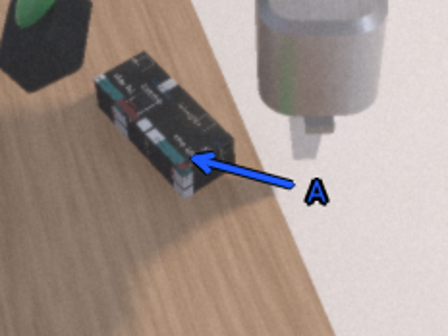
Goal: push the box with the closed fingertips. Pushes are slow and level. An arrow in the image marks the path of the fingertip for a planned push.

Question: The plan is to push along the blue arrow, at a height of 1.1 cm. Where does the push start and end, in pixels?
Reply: From [290, 184] to [195, 158]

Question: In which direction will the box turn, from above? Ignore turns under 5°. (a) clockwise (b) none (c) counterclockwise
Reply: a
